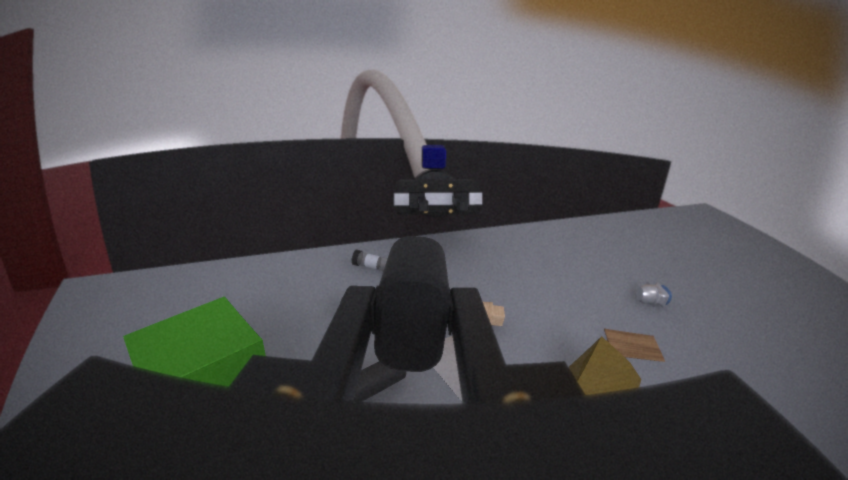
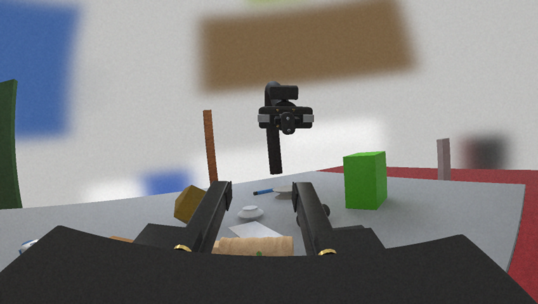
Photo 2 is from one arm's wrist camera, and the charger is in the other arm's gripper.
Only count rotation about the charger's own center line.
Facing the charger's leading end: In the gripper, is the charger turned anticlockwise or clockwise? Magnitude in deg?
anticlockwise, 5°
